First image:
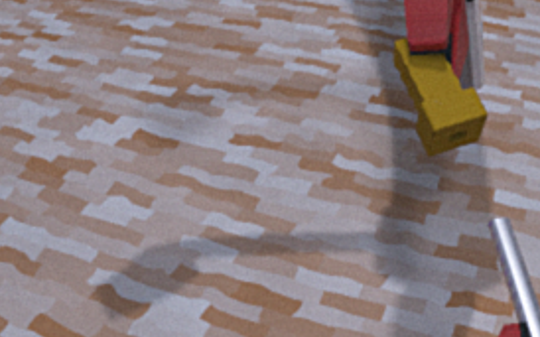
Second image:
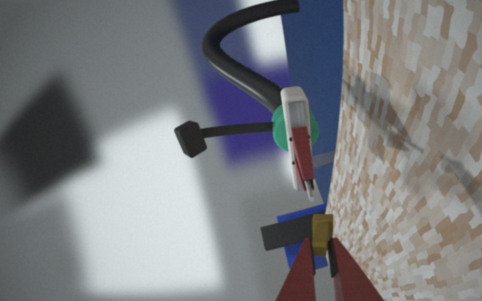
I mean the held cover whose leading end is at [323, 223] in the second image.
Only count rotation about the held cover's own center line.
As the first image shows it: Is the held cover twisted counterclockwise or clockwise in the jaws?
clockwise
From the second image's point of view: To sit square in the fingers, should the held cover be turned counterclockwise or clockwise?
clockwise
